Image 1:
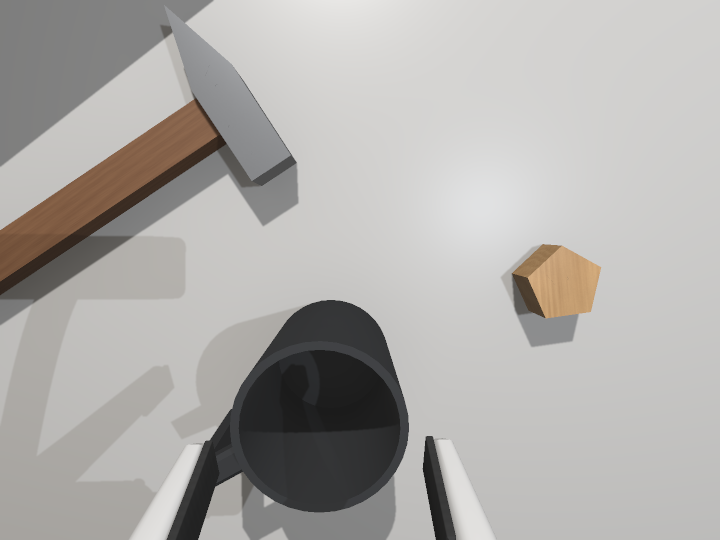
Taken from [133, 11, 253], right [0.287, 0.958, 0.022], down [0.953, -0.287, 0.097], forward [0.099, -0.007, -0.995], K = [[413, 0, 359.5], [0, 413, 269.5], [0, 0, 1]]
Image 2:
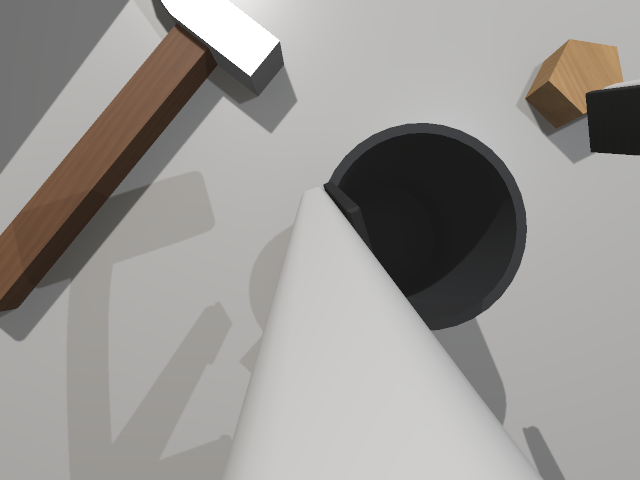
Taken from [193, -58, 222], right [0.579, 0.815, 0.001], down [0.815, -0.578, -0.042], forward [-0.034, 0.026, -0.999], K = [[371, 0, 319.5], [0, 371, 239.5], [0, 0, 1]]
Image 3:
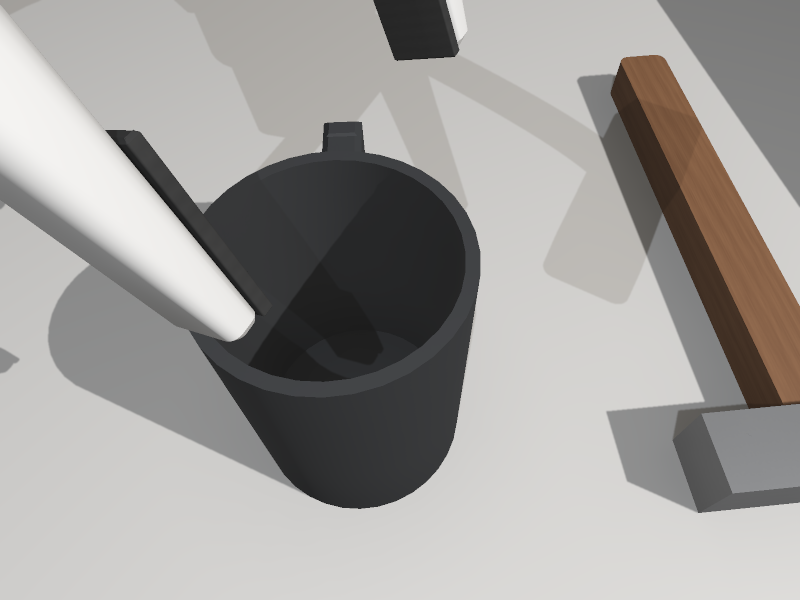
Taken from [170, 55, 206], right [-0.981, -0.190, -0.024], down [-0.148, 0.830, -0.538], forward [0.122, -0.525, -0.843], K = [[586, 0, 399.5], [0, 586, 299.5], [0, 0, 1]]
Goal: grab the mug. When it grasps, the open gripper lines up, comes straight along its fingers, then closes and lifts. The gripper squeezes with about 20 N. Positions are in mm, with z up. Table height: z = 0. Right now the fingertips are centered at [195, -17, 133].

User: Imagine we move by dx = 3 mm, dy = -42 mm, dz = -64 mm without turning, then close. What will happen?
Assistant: It's held firmly, and lifts cleanly.

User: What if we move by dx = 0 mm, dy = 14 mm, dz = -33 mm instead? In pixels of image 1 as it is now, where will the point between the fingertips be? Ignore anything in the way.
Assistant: [362, 397]

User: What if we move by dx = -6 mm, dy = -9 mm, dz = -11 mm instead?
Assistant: [291, 429]
